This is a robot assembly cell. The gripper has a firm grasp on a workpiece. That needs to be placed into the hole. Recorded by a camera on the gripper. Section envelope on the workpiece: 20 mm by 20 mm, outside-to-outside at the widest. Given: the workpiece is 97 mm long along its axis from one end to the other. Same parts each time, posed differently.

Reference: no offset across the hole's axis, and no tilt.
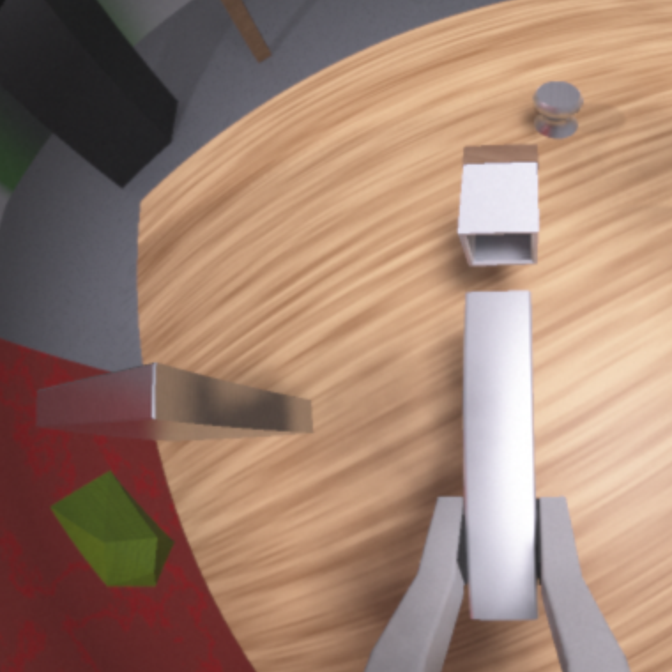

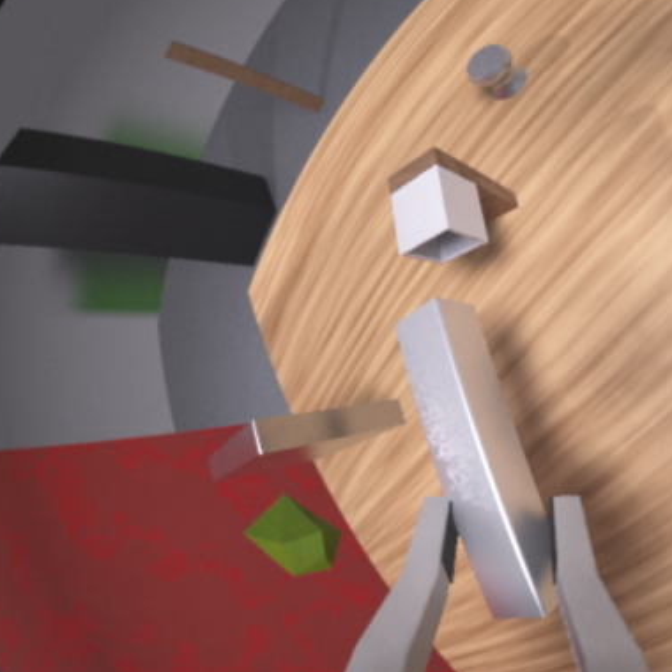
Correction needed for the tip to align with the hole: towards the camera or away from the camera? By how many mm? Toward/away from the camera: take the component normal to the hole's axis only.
away, 15.8 mm
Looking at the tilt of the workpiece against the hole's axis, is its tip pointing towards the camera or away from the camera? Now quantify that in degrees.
away, 8°
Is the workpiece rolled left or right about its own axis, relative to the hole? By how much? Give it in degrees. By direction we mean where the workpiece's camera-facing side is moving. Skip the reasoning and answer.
0°
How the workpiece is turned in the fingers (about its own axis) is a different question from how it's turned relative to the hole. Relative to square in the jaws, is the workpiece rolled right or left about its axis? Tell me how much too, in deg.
left, 31°
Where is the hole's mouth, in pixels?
(444, 248)
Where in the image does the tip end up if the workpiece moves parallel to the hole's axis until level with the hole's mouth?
(420, 235)

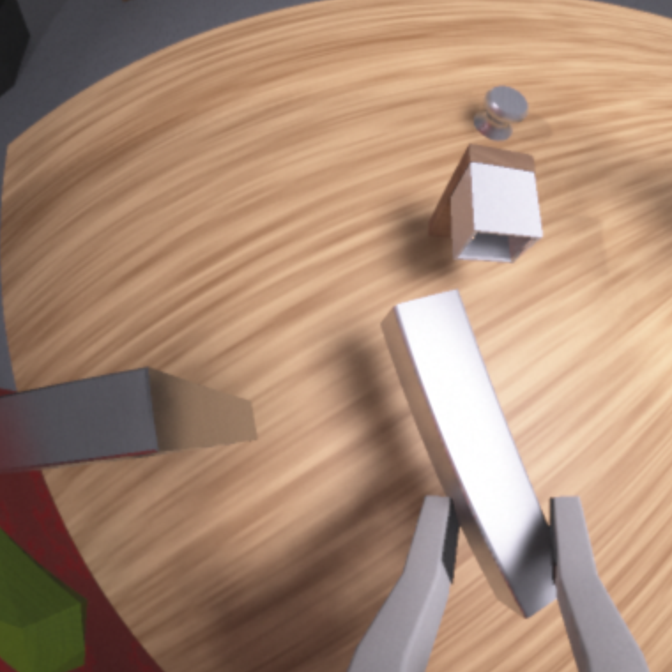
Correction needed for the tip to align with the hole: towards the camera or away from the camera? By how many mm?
away, 20.3 mm
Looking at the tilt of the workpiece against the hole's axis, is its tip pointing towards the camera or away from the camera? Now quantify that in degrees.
towards, 7°
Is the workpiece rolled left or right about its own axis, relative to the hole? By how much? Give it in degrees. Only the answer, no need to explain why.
right, 5°
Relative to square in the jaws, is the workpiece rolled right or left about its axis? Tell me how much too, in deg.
right, 34°
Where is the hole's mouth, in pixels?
(495, 248)
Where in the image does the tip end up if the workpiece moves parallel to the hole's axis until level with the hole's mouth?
(415, 227)

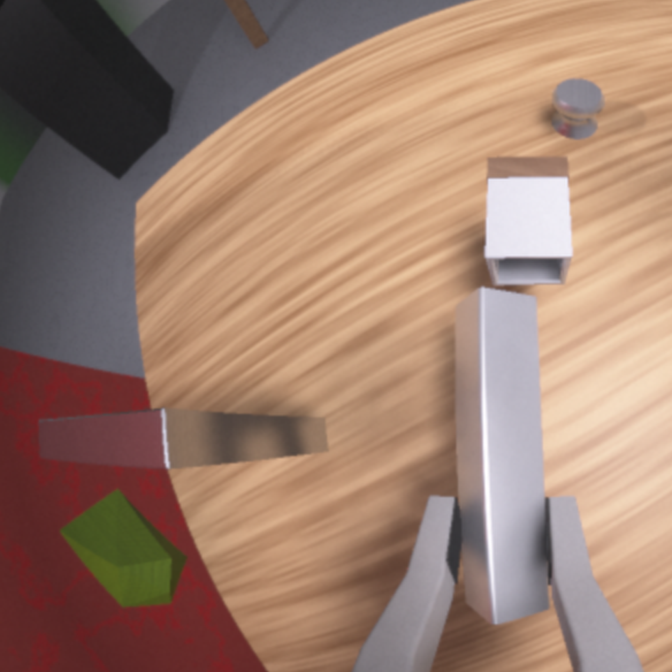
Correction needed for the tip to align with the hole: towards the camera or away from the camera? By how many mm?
towards, 3.3 mm
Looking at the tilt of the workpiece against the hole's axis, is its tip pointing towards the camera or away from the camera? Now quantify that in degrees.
away, 2°
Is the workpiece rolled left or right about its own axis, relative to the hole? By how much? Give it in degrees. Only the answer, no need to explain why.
right, 32°
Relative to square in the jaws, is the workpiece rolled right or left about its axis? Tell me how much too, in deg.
right, 32°
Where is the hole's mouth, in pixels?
(528, 271)
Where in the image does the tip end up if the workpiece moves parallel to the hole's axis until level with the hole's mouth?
(495, 275)

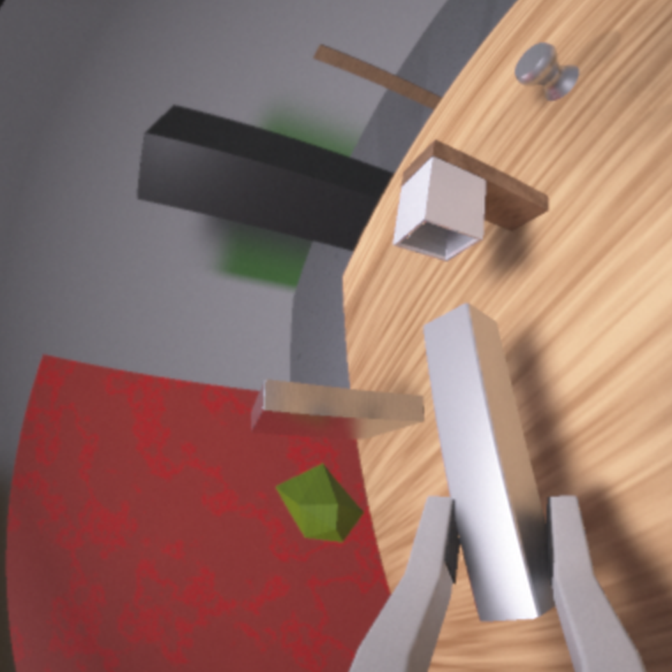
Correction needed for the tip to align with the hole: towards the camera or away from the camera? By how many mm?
towards, 2.2 mm
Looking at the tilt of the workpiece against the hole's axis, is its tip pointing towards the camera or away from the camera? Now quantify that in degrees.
away, 15°
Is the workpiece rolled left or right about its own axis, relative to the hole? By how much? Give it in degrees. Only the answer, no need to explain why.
right, 21°
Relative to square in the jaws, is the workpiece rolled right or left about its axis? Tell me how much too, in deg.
left, 27°
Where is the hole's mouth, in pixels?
(436, 242)
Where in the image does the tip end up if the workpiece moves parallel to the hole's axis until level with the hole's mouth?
(464, 246)

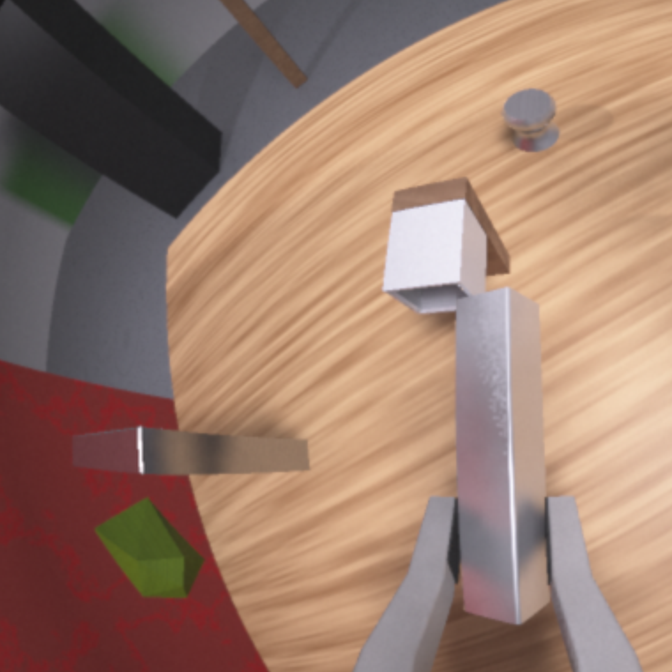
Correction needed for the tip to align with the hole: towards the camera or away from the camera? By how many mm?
towards, 0.7 mm
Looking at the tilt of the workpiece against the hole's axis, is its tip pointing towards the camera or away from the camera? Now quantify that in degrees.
0°
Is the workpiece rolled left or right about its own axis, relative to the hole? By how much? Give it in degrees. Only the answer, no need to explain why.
left, 19°
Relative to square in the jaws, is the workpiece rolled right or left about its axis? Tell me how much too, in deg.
left, 29°
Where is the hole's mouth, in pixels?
(436, 299)
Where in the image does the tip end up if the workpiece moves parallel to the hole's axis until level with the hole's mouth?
(498, 301)

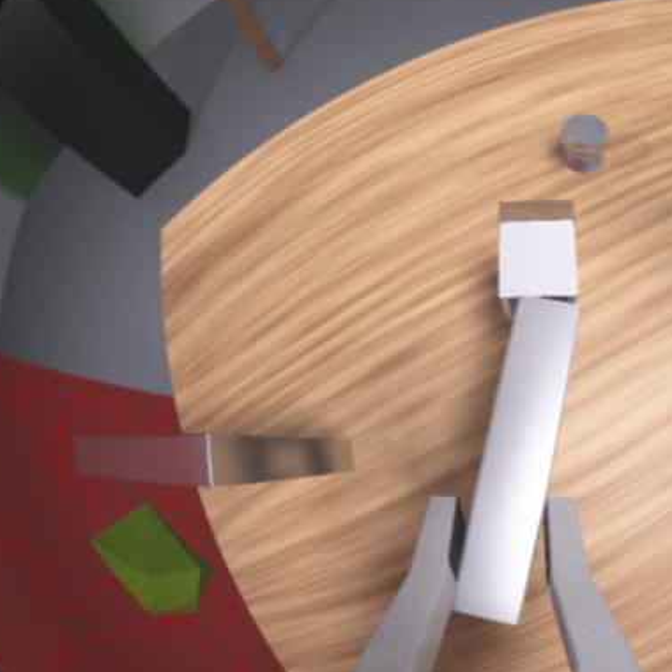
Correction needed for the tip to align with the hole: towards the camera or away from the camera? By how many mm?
away, 4.4 mm
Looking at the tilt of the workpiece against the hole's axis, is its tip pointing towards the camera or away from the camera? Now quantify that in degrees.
away, 6°
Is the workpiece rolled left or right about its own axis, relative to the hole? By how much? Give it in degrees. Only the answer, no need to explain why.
0°
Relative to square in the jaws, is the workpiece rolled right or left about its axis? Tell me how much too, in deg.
left, 2°
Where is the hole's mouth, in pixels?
(539, 308)
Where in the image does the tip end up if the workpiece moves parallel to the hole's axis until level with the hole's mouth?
(550, 303)

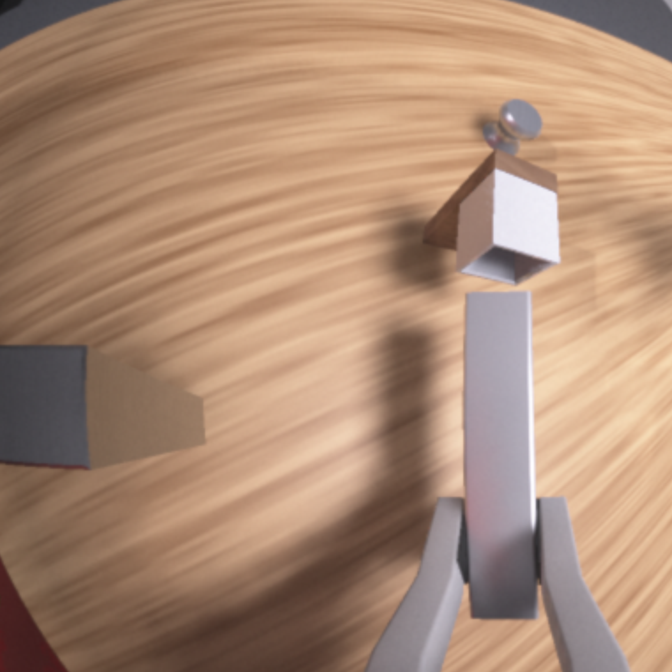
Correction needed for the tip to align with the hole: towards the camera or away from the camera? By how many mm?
towards, 0.6 mm
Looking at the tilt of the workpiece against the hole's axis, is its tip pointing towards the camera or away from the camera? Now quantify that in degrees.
0°
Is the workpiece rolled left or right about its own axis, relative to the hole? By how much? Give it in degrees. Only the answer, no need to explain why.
left, 36°
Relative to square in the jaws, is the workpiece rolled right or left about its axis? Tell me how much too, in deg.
0°
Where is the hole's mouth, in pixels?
(506, 267)
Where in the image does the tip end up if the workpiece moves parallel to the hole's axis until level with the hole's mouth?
(500, 267)
